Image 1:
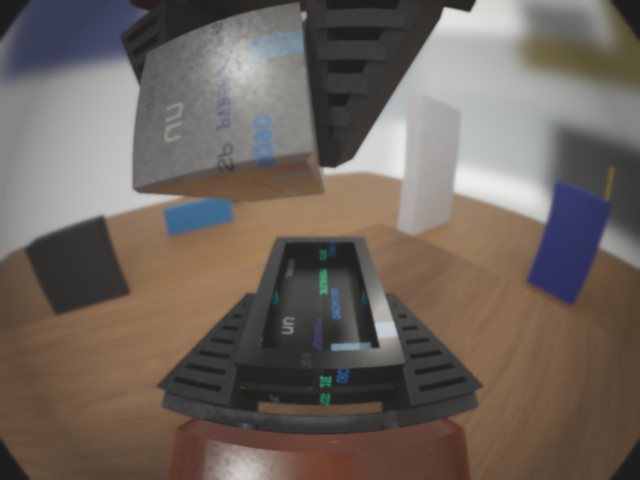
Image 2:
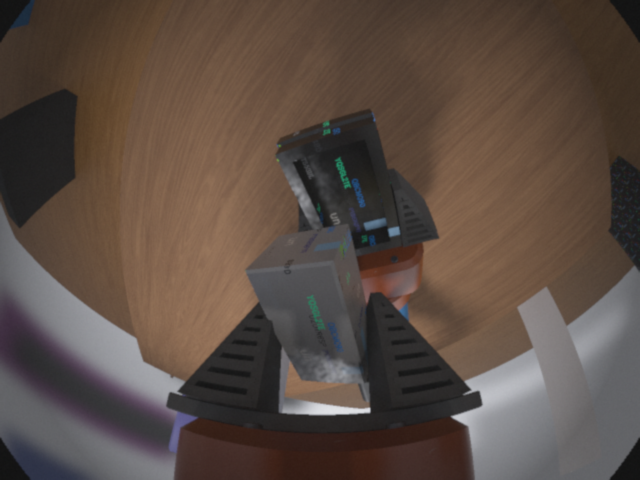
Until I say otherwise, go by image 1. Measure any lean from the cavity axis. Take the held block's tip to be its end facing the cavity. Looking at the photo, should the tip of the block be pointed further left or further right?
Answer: It should be pointed further left.

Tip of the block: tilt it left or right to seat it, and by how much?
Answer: Left by 3°

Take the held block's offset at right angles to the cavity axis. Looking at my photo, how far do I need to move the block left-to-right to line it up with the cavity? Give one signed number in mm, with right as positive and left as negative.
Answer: +15 mm

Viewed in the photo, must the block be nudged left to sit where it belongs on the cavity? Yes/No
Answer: No

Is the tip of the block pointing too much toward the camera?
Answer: Yes

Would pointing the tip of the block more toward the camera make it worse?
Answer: Yes

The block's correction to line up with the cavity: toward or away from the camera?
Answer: Away

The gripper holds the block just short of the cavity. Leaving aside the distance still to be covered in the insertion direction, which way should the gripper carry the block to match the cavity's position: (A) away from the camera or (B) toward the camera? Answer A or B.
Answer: A

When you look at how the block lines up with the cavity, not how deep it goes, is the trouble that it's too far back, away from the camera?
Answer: No
